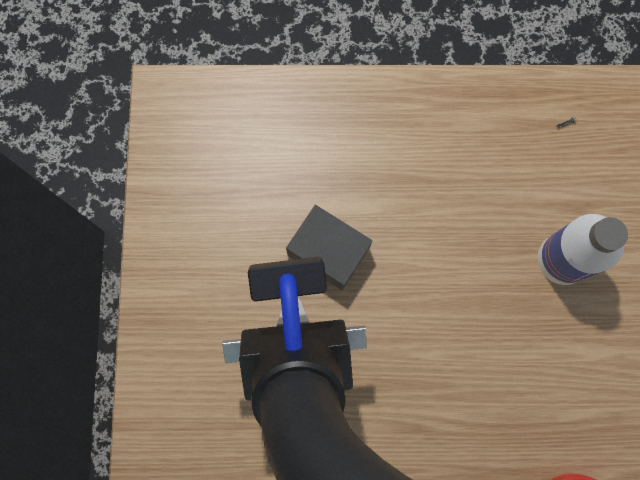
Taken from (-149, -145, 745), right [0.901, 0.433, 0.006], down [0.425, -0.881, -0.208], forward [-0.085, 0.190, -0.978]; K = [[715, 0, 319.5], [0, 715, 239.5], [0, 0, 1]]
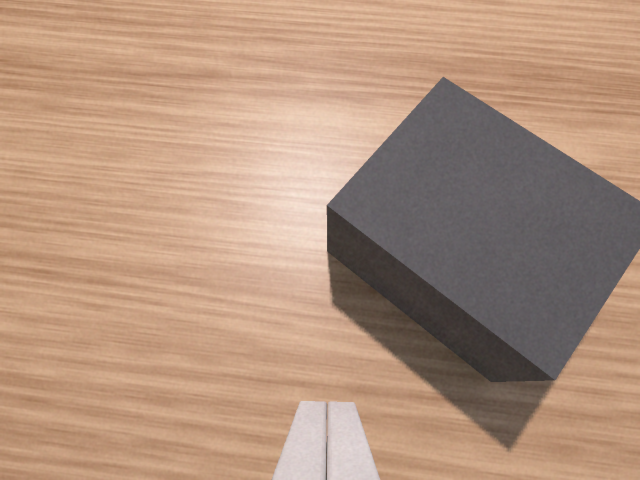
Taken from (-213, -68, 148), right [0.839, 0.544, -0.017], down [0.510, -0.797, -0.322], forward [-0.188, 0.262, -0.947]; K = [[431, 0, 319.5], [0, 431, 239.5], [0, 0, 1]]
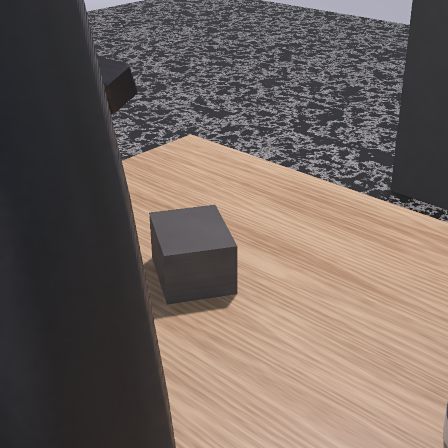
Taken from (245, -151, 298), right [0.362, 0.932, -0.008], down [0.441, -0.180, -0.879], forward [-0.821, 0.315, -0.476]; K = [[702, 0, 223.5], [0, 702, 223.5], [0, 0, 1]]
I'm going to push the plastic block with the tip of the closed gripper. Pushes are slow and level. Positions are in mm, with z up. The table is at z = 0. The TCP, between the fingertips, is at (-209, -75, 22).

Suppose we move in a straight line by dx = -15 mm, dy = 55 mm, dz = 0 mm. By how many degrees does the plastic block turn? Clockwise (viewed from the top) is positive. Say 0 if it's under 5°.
22
